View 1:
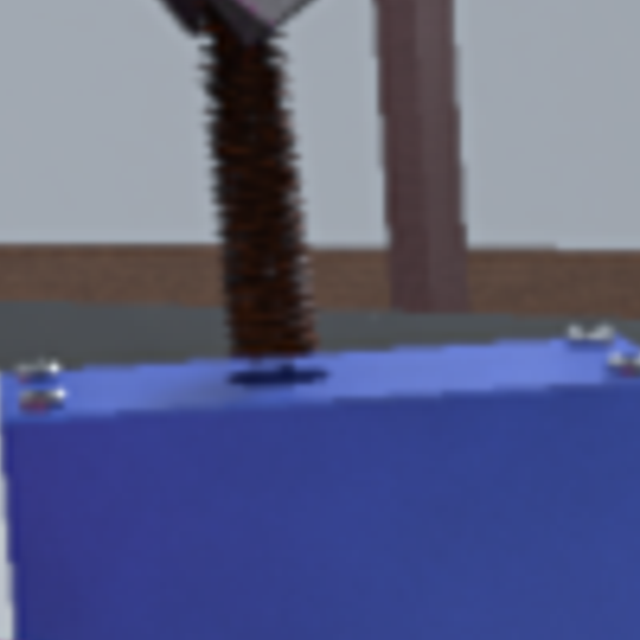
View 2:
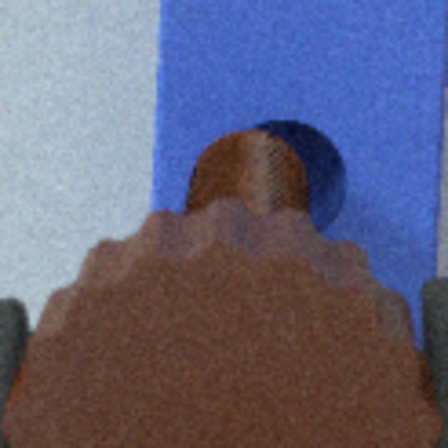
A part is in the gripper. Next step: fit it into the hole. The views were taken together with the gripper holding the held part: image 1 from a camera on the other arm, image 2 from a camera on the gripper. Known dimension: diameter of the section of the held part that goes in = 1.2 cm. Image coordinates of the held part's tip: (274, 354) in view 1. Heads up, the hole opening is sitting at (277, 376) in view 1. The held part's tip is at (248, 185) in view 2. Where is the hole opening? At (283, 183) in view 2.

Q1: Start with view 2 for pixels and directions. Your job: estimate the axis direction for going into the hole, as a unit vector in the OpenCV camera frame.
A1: [-0.01, -0.07, 1.00]
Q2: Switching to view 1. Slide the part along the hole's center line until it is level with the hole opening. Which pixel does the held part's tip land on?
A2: (275, 371)
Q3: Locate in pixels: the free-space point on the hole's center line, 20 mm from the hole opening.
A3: (267, 218)
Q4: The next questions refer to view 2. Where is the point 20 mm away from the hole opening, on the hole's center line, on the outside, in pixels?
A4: (283, 242)
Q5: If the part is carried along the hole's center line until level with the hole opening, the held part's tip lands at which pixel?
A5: (249, 179)
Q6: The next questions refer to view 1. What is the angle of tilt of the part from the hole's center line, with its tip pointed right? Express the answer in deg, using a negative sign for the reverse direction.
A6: +2
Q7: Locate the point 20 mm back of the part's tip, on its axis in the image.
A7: (257, 198)
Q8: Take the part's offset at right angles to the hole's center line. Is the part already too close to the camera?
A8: No
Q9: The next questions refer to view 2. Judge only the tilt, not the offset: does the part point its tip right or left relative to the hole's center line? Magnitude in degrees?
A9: Right, 1°
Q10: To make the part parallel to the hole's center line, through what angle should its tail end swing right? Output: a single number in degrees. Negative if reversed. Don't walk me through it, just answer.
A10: +1
